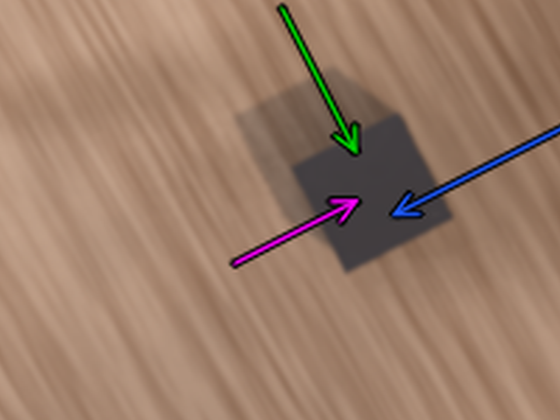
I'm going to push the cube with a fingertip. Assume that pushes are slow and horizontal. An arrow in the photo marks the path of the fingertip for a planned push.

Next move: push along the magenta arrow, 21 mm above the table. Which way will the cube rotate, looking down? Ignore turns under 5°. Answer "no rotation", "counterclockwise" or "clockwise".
no rotation
